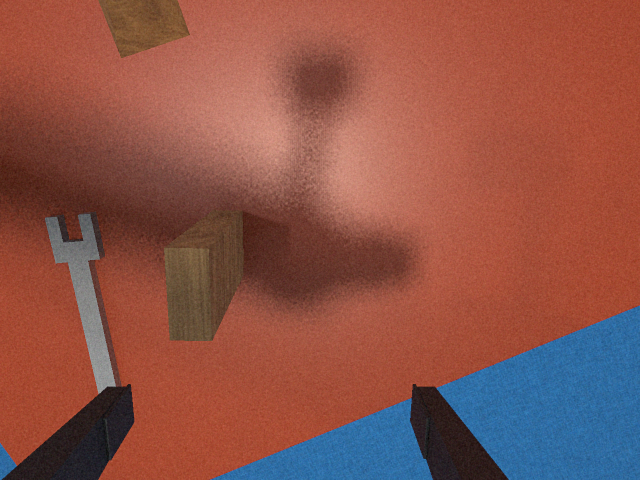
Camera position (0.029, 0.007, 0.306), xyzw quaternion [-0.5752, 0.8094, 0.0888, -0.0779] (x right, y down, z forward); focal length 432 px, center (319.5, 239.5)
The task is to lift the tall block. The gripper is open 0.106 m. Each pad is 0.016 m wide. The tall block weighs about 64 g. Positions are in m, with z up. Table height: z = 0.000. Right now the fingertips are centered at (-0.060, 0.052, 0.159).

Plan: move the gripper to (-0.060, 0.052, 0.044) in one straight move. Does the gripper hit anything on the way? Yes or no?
Yes

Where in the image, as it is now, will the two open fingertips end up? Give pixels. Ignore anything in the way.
(204, 294) and (370, 295)

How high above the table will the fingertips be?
0.044 m

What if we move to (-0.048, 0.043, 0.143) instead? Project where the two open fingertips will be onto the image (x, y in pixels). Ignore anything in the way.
(156, 346) and (414, 346)

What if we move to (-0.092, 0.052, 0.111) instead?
(198, 398) and (407, 398)

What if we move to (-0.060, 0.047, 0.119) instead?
(176, 348) and (401, 348)

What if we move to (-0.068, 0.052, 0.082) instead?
(193, 330) and (383, 330)

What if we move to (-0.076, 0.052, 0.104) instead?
(189, 363) and (395, 363)

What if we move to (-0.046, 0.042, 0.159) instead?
(141, 362) and (426, 362)

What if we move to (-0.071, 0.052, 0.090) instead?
(191, 342) and (387, 342)
